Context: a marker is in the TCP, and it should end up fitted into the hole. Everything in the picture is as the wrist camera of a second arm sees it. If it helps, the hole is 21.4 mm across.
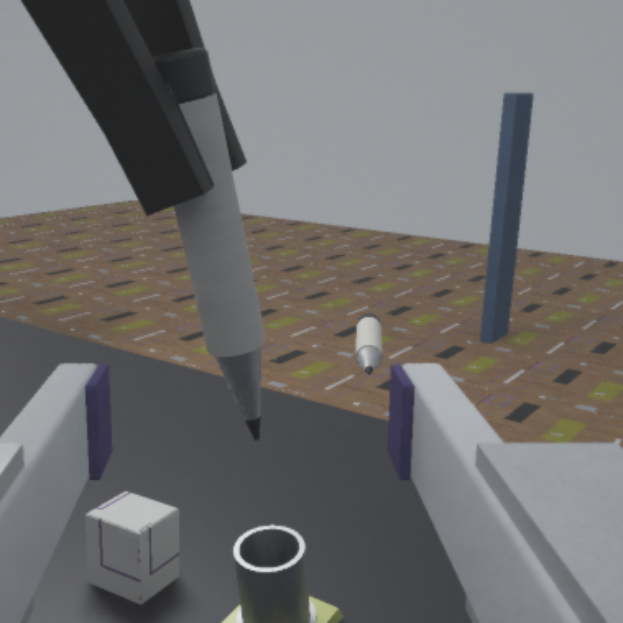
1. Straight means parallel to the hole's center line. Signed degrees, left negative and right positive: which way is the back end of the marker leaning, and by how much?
-6°
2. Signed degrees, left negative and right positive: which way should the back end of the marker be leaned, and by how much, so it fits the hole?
+6°
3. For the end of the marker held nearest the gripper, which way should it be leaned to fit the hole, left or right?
right
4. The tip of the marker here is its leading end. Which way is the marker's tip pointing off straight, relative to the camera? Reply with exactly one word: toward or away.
toward
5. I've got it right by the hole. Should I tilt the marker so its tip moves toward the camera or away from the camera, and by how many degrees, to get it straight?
Tip away from the camera, 2°
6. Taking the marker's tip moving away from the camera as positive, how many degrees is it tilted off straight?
-2°
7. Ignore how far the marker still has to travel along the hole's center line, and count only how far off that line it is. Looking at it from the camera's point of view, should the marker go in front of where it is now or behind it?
front
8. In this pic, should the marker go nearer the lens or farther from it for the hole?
Nearer
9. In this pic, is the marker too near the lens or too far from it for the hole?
Too far
